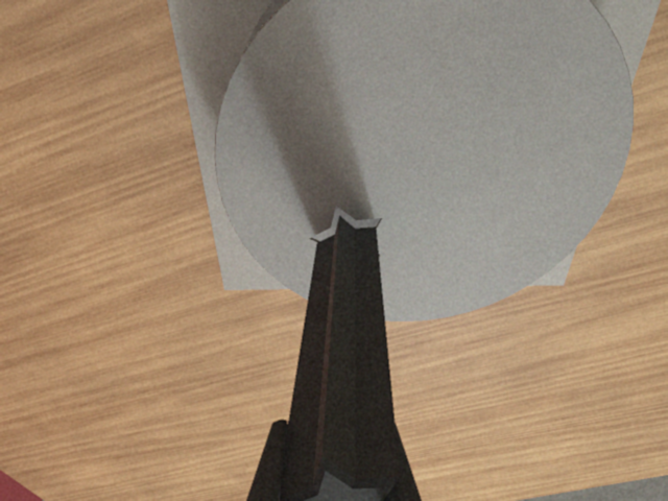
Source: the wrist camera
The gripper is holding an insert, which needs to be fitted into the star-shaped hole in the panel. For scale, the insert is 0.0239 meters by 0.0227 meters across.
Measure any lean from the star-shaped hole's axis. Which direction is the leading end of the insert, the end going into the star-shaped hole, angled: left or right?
right
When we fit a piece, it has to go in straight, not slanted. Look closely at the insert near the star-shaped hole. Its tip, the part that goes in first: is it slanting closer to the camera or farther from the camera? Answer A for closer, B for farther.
B
